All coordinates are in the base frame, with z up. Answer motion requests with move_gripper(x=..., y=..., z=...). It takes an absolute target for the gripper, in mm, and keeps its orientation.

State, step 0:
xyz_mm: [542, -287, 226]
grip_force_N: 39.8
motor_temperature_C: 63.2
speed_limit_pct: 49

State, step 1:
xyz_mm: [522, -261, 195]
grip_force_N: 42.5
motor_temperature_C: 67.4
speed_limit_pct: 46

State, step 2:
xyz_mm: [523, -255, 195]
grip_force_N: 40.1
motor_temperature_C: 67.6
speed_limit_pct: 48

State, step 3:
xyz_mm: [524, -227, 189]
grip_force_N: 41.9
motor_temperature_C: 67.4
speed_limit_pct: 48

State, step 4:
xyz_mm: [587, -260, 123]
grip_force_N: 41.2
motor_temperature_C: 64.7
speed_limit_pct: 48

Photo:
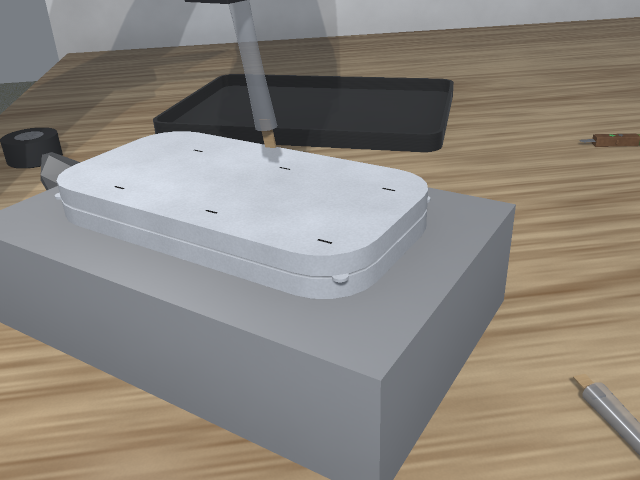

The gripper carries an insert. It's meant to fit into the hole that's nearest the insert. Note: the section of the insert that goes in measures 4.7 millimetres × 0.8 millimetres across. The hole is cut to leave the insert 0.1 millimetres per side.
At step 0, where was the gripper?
[542, -287, 226]
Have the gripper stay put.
move_gripper(x=587, y=-260, z=123)
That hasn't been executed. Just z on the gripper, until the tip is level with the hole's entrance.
move_gripper(x=587, y=-260, z=113)
